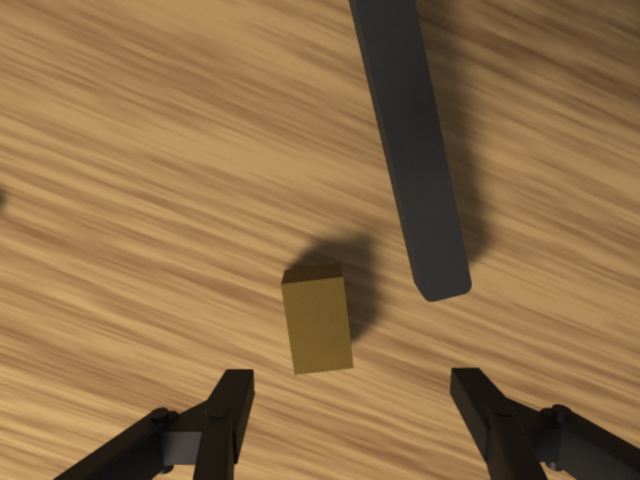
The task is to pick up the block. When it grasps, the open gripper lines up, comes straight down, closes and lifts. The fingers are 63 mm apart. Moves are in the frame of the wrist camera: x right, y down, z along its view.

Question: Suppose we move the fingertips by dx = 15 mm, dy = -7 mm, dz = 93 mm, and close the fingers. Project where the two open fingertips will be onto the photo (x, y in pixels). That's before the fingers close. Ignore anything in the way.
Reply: (308, 313) and (425, 312)

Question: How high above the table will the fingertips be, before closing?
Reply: 8 mm

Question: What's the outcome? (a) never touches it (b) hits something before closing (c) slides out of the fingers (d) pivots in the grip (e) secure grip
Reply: b
